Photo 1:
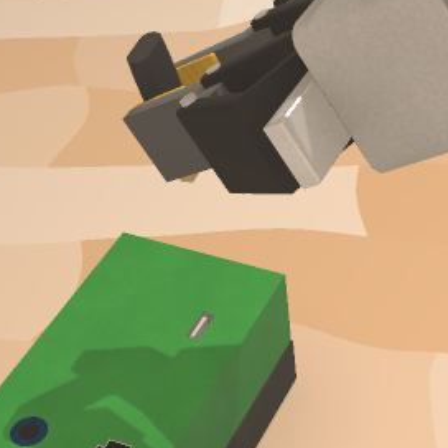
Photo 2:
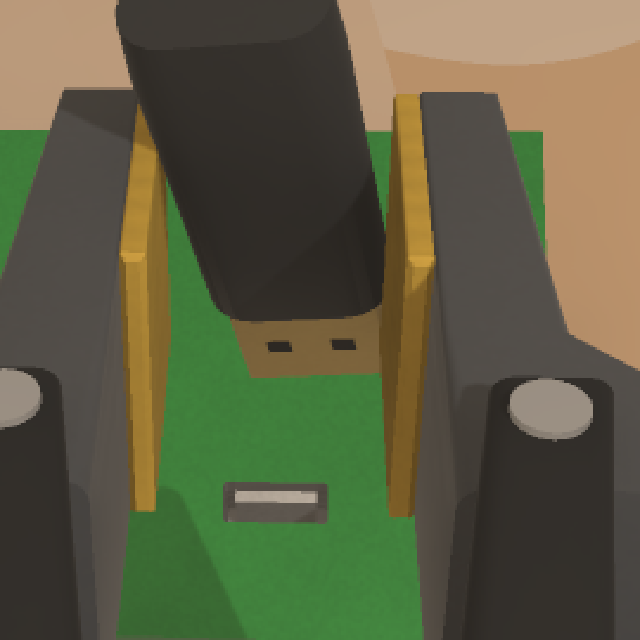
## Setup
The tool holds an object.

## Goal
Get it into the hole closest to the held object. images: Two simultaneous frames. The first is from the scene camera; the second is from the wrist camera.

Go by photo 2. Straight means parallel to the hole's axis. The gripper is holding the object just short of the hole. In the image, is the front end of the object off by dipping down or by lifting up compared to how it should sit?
down
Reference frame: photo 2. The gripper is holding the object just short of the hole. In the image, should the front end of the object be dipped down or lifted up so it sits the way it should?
up
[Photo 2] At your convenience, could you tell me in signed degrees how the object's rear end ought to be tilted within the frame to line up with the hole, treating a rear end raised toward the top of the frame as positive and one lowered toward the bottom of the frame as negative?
-9°
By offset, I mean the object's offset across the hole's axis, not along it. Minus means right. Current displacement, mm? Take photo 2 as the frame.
-5.4 mm
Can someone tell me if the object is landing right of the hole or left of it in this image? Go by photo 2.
It's landing right of it.
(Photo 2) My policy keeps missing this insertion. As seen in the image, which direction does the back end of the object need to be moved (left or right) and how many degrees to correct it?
Right, 7 degrees
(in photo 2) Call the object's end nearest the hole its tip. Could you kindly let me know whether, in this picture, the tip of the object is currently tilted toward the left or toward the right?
The tip is tilted toward the right.
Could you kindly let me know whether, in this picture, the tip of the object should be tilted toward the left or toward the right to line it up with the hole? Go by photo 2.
The tip should be tilted toward the left.
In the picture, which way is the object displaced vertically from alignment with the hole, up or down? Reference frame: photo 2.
Down
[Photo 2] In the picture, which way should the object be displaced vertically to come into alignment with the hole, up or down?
Up
